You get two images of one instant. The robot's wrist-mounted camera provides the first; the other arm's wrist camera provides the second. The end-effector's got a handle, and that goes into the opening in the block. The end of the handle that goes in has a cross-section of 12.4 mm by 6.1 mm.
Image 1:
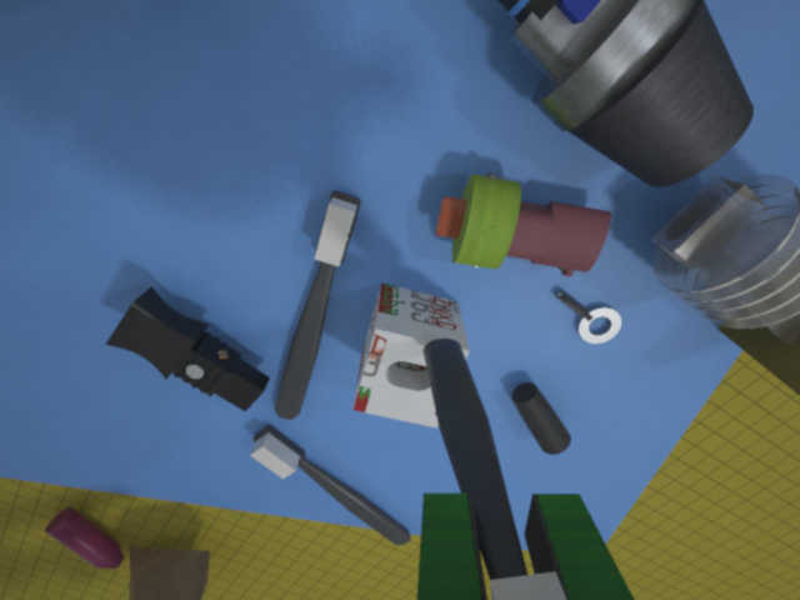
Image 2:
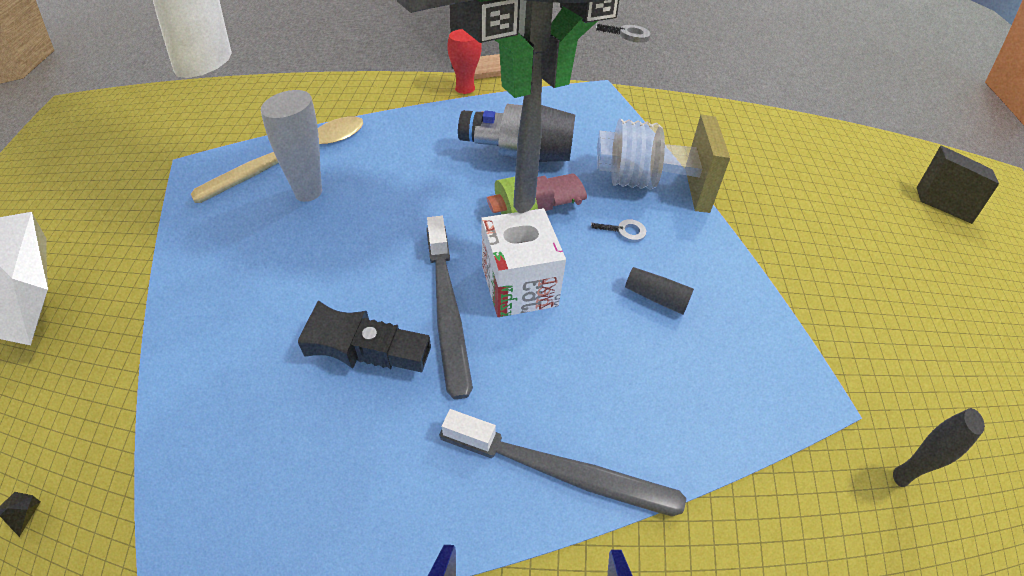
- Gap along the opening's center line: 0.4 mm
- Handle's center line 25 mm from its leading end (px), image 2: (527, 168)
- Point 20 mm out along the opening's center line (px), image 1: (410, 415)
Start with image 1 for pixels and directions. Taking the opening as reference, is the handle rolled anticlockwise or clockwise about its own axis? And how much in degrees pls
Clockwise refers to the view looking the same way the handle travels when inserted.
22° anticlockwise
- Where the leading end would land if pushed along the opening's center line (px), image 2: (523, 210)
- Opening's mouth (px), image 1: (410, 376)
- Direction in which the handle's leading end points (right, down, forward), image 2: [-0.05, 0.72, 0.70]
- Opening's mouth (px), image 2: (521, 234)
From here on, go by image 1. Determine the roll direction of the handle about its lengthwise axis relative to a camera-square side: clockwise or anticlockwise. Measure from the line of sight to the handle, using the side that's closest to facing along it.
Clockwise
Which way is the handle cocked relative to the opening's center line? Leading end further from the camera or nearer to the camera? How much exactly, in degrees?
5° further
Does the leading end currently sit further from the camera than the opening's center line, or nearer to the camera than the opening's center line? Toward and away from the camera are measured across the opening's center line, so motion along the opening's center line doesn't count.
Nearer
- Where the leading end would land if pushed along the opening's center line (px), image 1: (440, 342)
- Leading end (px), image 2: (523, 210)
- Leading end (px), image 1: (440, 343)
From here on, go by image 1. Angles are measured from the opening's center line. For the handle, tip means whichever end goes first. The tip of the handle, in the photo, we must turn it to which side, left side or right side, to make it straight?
right
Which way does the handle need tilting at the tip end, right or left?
Right
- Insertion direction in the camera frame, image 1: [0.01, -0.48, 0.88]
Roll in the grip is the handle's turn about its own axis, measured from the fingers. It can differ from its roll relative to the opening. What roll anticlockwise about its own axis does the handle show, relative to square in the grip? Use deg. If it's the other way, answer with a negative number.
6
